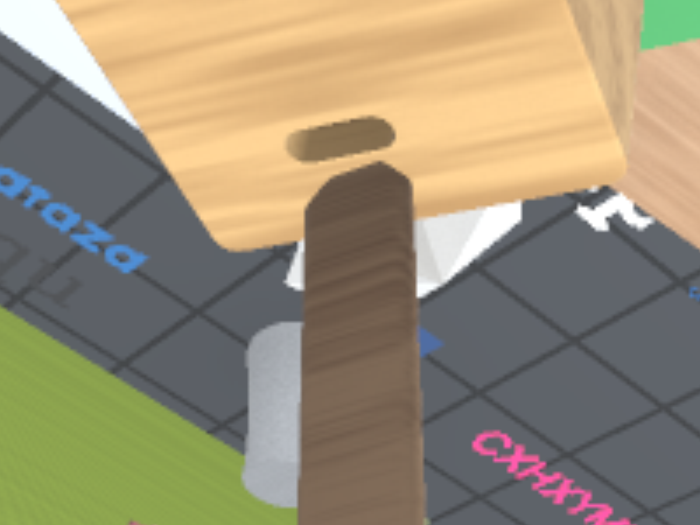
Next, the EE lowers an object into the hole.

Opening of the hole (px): (339, 140)
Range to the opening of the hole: 21.0 cm
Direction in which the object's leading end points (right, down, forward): [-0.01, -0.78, 0.63]
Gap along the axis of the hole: 10.1 mm
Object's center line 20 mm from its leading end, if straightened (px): (329, 312)
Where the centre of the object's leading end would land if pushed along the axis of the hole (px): (371, 114)
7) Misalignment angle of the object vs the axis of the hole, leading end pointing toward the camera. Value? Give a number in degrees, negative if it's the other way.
-8
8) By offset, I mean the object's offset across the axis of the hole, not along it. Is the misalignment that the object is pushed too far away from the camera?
No
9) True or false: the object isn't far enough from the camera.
True
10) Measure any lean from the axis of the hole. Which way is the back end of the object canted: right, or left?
It's canted right.
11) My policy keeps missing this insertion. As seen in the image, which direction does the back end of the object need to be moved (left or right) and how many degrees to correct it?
Left, 8 degrees
